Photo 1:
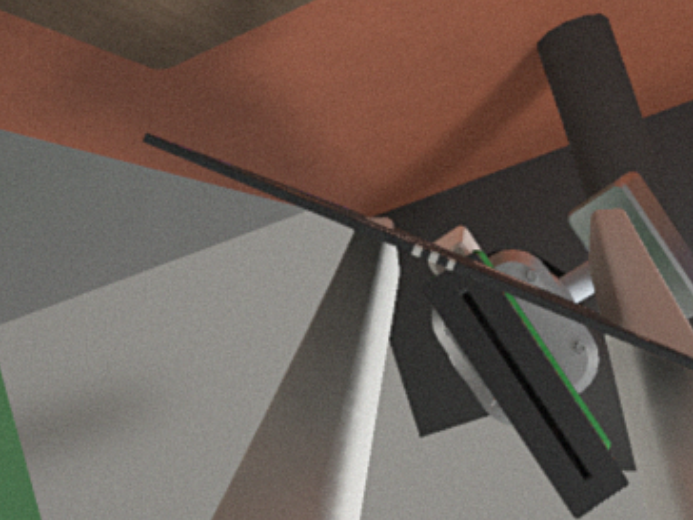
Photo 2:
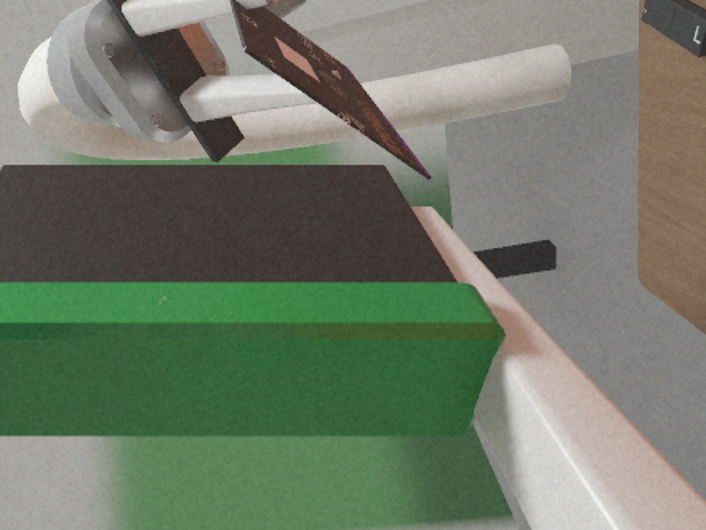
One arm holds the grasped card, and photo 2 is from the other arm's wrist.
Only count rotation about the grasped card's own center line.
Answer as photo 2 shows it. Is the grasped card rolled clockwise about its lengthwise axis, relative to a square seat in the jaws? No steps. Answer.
no

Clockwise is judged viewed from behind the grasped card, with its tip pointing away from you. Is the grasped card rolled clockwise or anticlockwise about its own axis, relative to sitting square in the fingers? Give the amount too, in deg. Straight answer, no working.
25 degrees clockwise

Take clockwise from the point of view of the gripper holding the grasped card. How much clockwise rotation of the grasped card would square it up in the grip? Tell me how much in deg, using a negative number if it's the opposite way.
-25

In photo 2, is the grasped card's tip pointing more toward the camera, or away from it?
toward
